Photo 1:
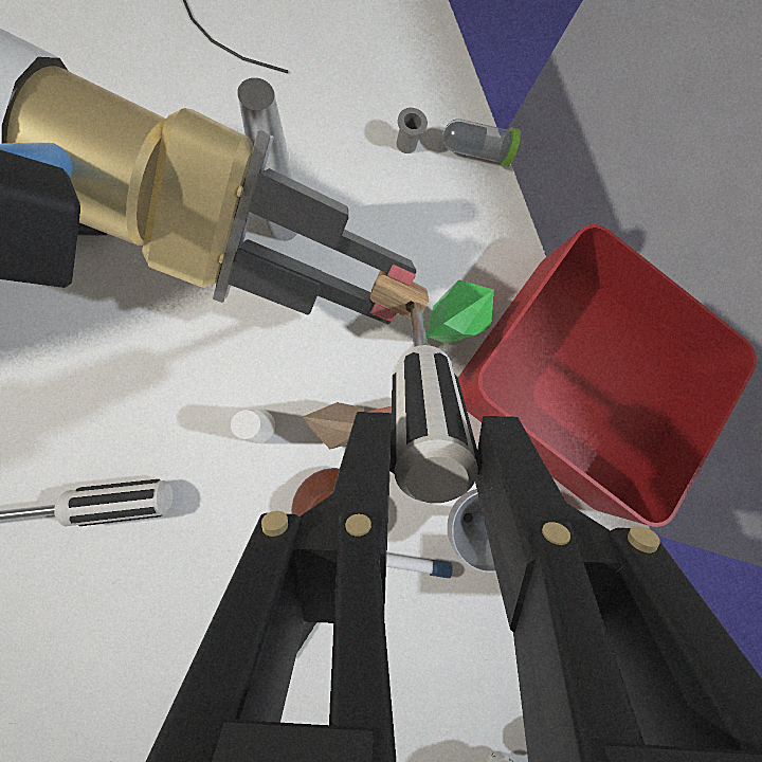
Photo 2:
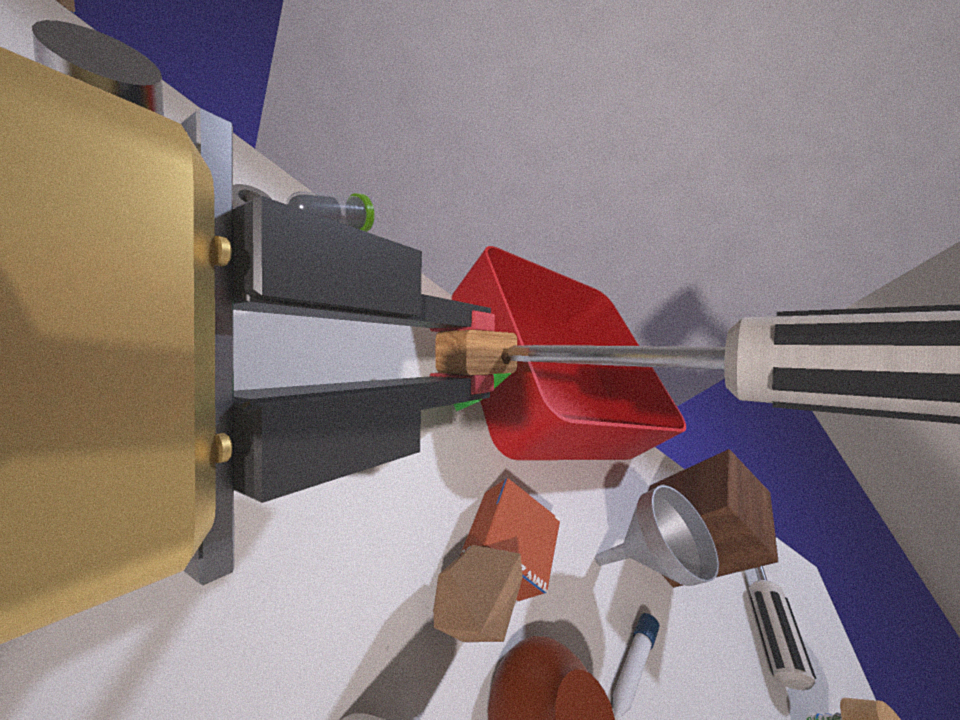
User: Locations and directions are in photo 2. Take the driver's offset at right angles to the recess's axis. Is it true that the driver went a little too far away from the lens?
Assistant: Yes

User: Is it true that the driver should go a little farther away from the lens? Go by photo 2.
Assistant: No

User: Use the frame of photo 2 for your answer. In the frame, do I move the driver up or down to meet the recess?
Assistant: down

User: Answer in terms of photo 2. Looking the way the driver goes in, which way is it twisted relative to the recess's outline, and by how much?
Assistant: Counterclockwise, 17.3°

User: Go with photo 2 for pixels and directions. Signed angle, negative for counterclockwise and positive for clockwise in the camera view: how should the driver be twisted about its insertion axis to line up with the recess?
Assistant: 17.3°
